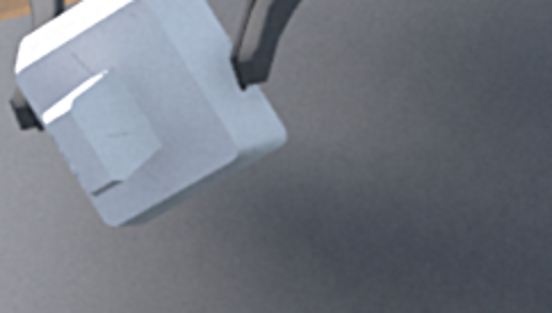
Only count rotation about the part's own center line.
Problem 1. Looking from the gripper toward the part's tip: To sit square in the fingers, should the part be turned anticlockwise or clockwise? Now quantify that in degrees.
anticlockwise, 18.9°
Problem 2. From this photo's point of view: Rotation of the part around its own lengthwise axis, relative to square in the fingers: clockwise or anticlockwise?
anticlockwise
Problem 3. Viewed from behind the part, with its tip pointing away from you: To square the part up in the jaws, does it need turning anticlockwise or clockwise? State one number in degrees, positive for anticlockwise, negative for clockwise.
18.9
